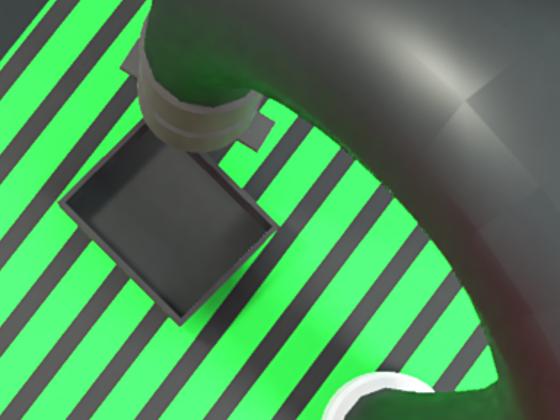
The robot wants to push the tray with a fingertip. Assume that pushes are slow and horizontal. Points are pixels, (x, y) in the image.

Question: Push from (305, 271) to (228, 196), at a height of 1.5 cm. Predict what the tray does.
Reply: It slides, and turns counterclockwise by about 25° (seen from above).
